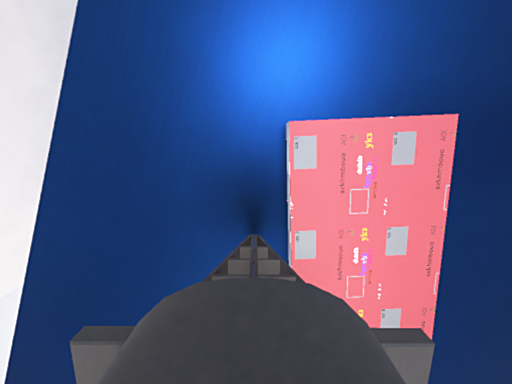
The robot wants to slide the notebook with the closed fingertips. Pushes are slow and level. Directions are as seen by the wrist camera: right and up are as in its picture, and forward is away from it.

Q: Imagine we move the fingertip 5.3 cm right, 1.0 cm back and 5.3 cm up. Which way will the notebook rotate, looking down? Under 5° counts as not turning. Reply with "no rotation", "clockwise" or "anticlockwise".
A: clockwise
